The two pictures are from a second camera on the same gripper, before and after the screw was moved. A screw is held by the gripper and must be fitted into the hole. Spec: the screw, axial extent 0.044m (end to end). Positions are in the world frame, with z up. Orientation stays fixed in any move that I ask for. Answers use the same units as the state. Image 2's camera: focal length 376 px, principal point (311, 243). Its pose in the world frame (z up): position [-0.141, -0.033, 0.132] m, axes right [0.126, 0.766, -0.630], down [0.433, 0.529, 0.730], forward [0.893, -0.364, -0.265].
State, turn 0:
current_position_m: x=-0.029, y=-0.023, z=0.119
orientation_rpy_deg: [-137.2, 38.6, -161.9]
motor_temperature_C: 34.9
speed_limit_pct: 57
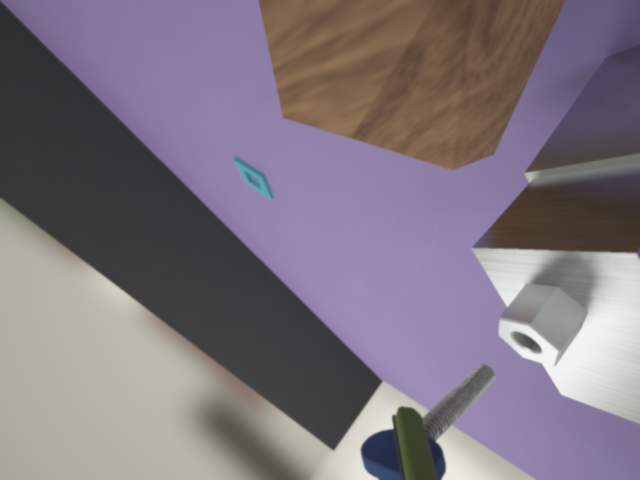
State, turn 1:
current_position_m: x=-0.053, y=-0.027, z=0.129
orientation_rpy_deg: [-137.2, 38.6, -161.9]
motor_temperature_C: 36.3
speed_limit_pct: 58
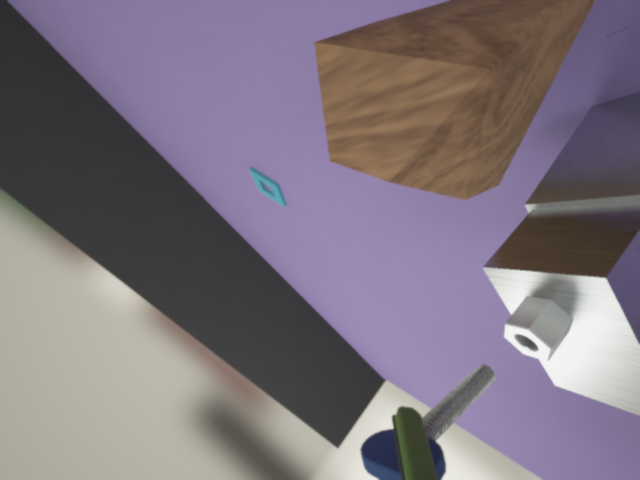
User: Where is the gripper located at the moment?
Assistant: x=-0.053, y=-0.027, z=0.129
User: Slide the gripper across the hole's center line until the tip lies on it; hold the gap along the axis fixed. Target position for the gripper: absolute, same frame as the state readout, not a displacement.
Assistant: x=-0.054, y=-0.024, z=0.129
